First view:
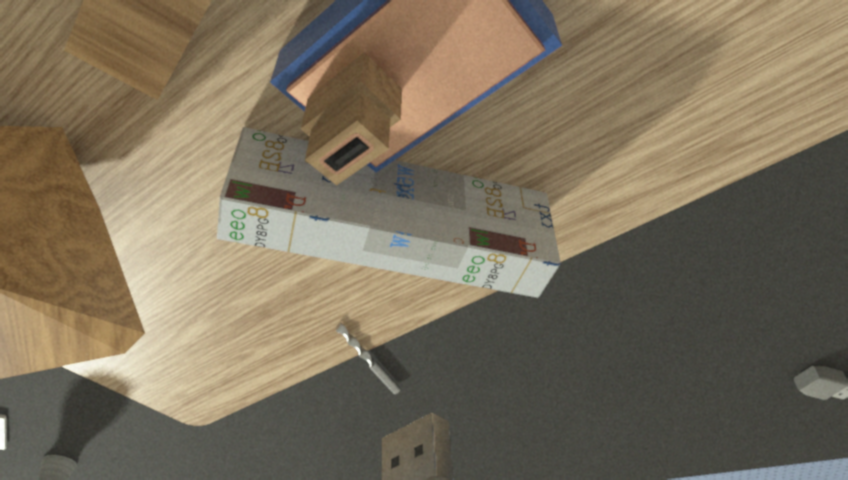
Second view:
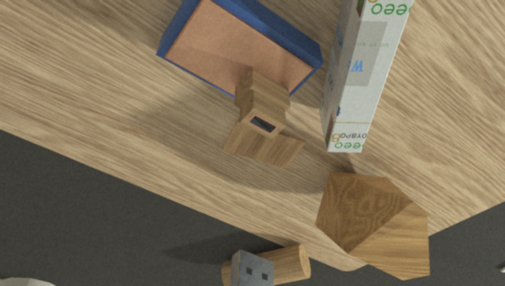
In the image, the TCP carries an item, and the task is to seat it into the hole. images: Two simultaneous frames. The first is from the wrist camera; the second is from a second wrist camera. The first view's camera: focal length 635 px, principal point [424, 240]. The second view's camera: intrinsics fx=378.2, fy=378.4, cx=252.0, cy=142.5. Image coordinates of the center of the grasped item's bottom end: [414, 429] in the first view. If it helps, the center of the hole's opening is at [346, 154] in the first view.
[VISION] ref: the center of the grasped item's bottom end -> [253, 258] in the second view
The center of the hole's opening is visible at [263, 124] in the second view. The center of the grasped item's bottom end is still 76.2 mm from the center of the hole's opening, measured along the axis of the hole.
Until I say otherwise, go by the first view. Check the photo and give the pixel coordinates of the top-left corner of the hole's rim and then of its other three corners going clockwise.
[322, 160], [356, 135], [370, 147], [336, 172]
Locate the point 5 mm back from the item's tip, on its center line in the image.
[416, 456]
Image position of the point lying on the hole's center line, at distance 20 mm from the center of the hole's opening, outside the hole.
[339, 207]
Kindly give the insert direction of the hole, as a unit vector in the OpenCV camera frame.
[0.00, -0.72, 0.69]
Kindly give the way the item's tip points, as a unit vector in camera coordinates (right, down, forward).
[-0.05, -0.70, 0.71]
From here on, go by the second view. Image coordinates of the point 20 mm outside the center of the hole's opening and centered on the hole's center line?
[263, 156]
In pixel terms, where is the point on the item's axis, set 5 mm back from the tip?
[252, 274]
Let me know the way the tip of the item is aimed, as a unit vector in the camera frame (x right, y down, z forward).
[0.03, -0.69, 0.72]
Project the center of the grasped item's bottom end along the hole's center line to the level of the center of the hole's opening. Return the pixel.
[253, 94]
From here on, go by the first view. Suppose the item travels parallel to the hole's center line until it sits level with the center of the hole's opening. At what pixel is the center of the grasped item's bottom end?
[417, 153]
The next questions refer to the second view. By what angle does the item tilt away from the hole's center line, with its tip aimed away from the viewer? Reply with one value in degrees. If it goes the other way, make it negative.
2.5
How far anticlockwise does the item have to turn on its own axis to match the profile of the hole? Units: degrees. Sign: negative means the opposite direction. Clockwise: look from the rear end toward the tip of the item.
-1.7
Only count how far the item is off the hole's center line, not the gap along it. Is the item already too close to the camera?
Yes
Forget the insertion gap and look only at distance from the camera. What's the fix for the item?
Move it away from the camera.
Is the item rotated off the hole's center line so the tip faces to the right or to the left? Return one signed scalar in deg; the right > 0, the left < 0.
1.8
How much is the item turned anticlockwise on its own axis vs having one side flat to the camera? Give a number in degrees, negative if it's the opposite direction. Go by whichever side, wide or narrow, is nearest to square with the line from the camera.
-33.1
